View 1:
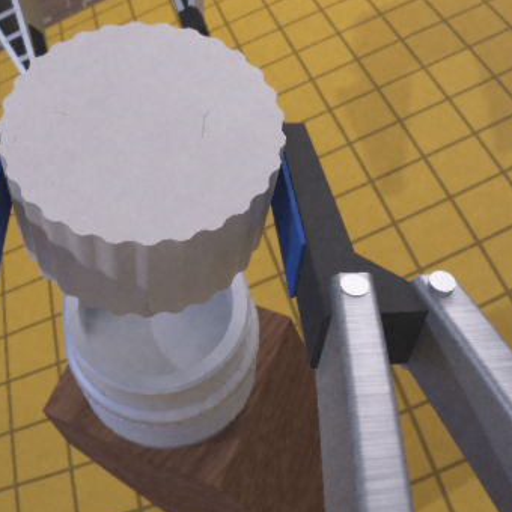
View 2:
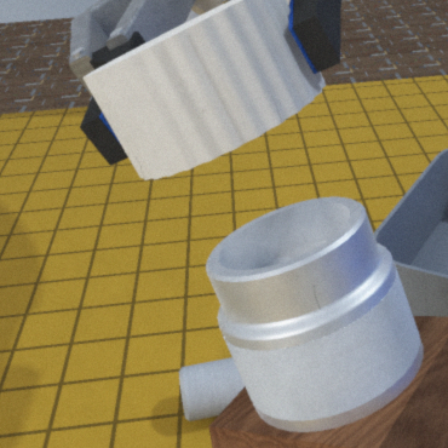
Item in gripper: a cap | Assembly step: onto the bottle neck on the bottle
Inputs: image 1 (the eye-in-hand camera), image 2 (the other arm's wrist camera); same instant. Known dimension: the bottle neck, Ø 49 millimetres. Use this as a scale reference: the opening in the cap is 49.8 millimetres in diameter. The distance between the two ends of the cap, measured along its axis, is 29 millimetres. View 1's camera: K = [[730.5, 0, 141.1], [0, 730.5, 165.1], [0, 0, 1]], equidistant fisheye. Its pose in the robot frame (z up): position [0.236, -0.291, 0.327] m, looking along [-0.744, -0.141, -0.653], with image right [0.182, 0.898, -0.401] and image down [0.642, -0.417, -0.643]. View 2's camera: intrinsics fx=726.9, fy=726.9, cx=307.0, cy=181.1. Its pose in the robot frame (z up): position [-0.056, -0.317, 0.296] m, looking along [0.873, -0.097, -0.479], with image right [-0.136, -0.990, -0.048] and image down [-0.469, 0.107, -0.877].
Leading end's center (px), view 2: (232, 127)

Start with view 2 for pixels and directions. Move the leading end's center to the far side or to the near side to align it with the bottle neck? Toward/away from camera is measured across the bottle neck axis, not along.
Far side
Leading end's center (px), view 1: (141, 204)
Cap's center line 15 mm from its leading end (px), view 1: (141, 163)

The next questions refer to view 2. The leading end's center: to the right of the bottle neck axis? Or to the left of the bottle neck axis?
Left

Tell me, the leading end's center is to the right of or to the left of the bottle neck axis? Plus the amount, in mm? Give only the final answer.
Left, 2 mm
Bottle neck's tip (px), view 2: (283, 233)
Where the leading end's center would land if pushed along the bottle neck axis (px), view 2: (278, 244)
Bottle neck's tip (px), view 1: (155, 302)
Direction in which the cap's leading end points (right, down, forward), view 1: [0.00, 0.60, 0.80]
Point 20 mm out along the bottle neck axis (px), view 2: (259, 171)
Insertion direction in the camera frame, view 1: [0.10, 0.58, 0.81]
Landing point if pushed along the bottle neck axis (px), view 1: (155, 277)

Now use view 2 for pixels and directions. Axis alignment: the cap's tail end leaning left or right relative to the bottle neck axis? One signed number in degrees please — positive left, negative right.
6

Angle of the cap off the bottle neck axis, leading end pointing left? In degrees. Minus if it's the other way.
-6
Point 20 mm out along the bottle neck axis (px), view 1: (147, 266)
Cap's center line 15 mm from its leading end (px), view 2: (205, 76)
